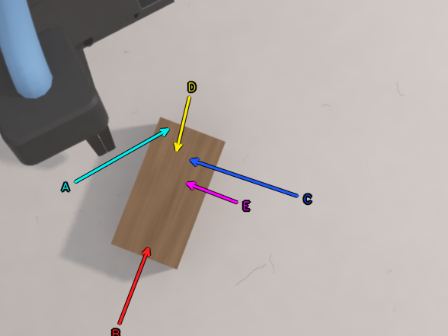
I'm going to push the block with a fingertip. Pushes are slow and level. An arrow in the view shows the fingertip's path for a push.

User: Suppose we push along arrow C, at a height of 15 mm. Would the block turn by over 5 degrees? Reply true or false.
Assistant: true
